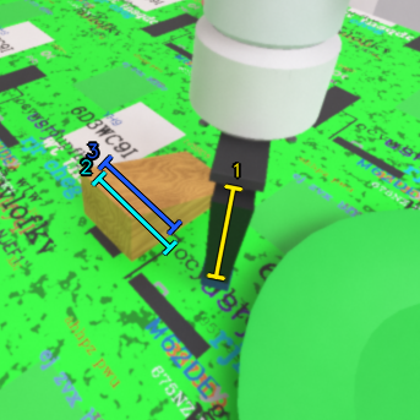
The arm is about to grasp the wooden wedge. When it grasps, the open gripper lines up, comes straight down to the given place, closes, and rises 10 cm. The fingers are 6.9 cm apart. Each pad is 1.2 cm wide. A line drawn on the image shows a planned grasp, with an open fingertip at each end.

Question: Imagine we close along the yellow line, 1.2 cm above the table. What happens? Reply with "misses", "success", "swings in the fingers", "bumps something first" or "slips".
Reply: misses
